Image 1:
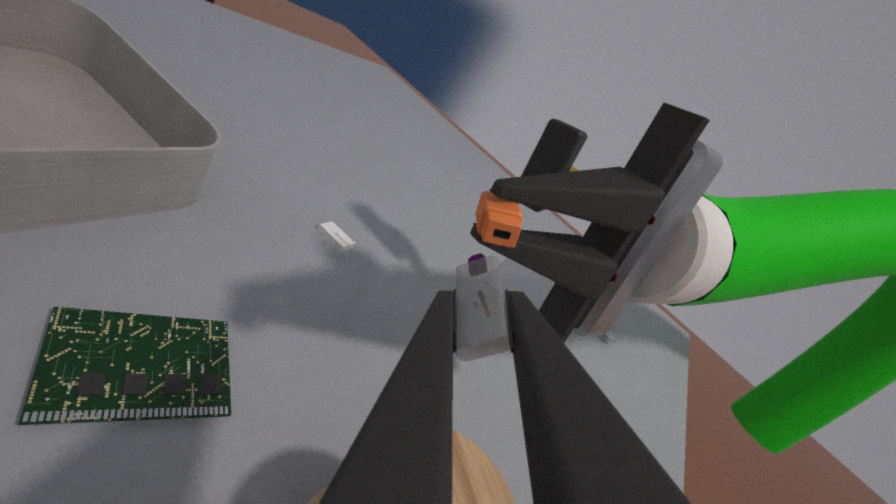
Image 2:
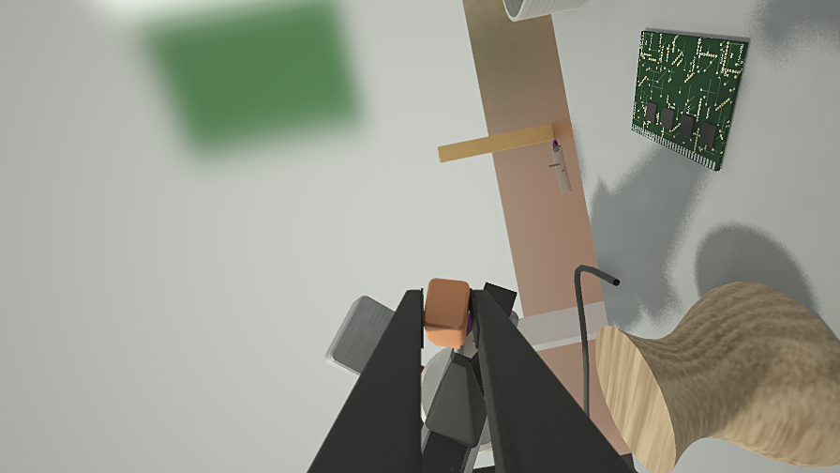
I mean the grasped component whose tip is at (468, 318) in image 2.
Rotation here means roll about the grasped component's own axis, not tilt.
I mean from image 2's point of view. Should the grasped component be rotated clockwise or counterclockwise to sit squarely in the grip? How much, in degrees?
counterclockwise, 20°
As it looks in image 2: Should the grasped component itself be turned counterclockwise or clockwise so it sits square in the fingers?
counterclockwise
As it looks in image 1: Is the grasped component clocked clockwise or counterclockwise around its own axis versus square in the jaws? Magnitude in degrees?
counterclockwise, 20°
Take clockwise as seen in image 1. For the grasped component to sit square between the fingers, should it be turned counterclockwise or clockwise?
clockwise
